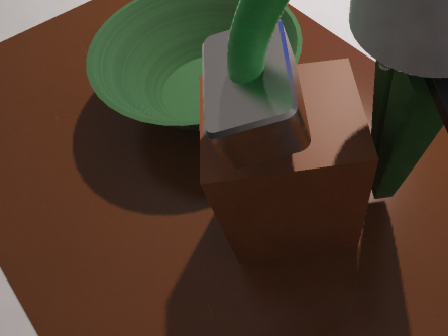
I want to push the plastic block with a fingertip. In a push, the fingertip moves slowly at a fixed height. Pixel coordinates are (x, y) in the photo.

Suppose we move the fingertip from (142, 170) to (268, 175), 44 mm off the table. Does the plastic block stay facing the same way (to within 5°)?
Yes.
